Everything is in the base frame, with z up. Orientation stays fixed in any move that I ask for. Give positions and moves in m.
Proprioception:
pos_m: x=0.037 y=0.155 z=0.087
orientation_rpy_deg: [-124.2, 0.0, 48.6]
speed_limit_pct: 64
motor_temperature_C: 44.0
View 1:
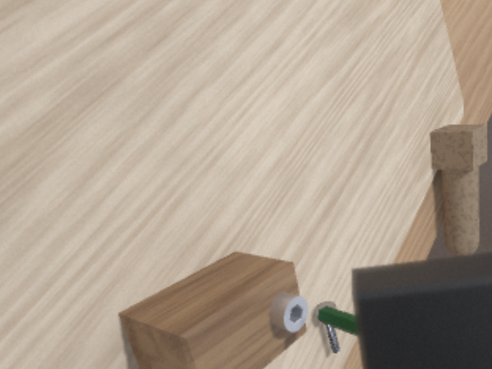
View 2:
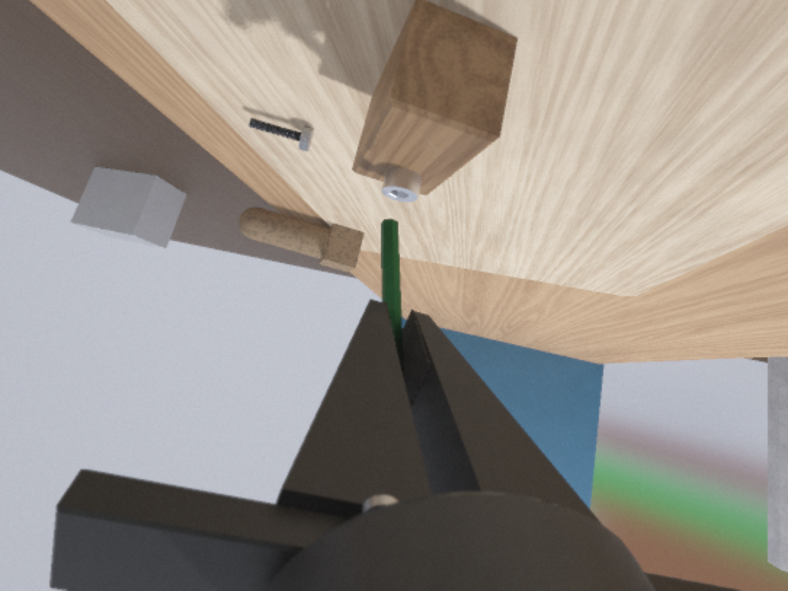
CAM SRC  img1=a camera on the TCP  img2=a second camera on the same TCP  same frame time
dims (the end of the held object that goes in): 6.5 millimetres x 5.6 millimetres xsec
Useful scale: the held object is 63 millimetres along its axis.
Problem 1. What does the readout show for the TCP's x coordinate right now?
0.037 m
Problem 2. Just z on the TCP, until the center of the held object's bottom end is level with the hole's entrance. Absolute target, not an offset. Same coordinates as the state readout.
x=0.037 y=0.155 z=0.077
